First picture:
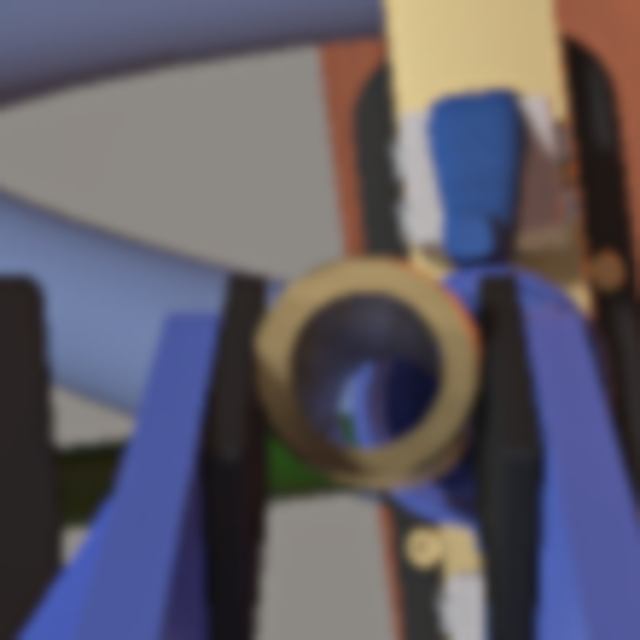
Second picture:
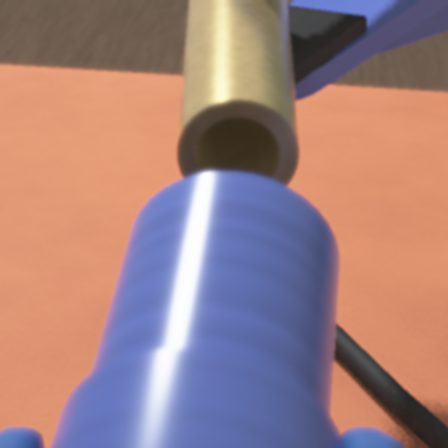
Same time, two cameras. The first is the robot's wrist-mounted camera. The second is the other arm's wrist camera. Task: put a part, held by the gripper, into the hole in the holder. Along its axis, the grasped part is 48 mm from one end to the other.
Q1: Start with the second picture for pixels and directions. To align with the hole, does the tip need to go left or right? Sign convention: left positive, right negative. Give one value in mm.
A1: -1
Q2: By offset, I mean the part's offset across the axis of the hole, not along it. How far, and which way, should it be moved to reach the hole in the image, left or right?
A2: 1 mm right
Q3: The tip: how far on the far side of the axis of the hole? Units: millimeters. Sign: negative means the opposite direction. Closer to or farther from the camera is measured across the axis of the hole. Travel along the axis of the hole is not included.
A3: -6
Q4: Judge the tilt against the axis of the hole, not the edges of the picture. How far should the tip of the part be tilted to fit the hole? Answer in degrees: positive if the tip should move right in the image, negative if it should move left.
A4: -5°
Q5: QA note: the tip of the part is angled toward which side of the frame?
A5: Right
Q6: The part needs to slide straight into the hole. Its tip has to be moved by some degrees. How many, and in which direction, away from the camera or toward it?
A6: 6 degrees, away from the camera.
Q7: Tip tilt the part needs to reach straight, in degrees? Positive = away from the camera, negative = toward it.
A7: +6°
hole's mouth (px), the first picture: (475, 404)
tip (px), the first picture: (394, 411)
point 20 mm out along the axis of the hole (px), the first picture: (459, 420)
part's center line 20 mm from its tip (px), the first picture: (385, 397)
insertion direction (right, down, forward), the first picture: [0.12, 0.03, 0.99]
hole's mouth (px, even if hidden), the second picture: (233, 259)
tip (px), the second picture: (238, 155)
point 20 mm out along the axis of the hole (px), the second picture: (252, 148)
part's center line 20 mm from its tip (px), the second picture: (238, 70)
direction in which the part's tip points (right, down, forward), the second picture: [0.00, 0.63, -0.78]
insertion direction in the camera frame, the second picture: [-0.11, 0.69, -0.72]
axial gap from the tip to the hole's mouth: 10 mm
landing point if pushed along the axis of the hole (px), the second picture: (227, 211)
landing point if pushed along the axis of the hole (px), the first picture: (405, 404)
